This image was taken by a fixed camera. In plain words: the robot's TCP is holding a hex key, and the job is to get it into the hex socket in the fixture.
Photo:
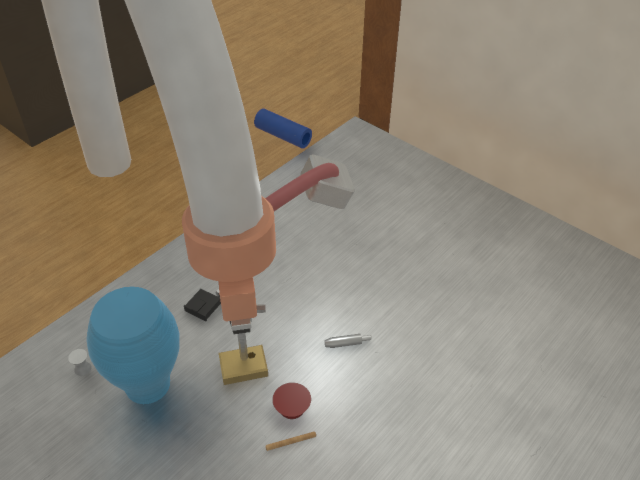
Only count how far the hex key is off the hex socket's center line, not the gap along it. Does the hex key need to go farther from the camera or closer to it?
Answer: Farther from the camera, by 2.6 mm.
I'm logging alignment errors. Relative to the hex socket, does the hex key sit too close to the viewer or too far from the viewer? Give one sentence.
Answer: It sits too close to the viewer.
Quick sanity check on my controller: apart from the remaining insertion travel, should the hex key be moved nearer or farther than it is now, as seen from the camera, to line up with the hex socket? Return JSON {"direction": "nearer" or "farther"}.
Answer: {"direction": "farther"}
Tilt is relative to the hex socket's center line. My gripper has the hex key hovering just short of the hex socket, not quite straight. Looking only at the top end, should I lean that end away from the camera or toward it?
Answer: Toward the camera.
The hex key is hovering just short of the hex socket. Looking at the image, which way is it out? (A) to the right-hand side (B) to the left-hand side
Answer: B
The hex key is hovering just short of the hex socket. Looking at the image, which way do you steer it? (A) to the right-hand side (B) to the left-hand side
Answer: A
